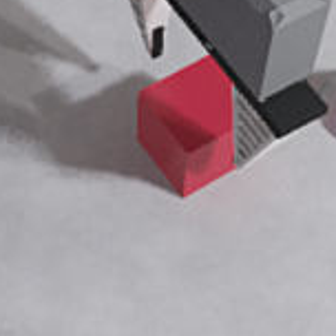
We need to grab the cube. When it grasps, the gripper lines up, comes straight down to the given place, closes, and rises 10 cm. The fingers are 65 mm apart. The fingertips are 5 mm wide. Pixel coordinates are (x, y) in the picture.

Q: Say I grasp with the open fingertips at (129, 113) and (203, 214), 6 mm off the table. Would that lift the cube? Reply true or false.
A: true
